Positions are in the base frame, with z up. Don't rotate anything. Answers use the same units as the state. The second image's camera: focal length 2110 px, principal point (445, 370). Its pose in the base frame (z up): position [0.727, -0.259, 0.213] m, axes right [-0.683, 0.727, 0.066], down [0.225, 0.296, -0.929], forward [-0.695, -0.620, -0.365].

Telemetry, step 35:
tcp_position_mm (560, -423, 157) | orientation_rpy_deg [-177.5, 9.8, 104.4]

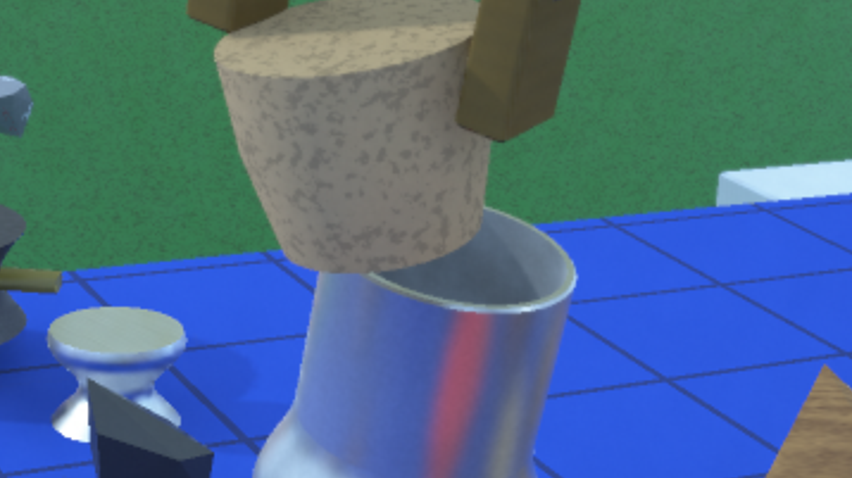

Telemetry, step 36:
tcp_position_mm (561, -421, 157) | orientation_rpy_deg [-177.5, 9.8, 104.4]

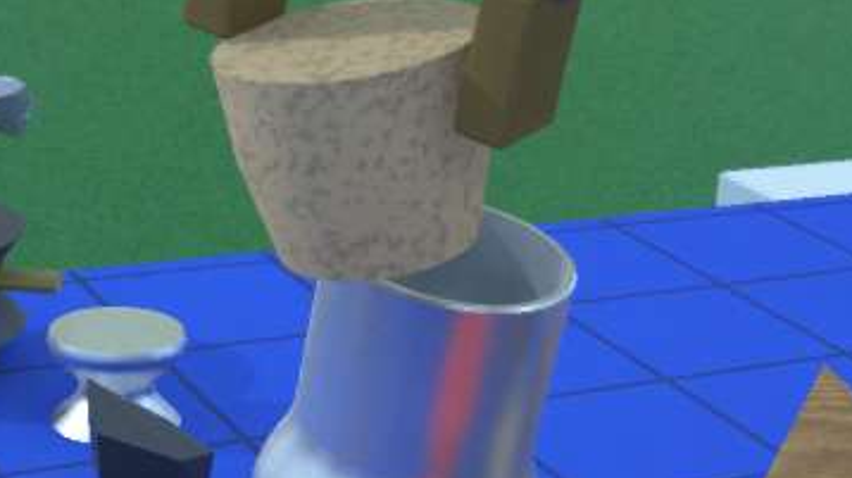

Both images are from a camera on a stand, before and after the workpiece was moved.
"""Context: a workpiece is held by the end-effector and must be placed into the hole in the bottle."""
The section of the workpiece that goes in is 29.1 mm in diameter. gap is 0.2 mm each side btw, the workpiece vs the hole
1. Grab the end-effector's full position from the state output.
(561, -421, 157)
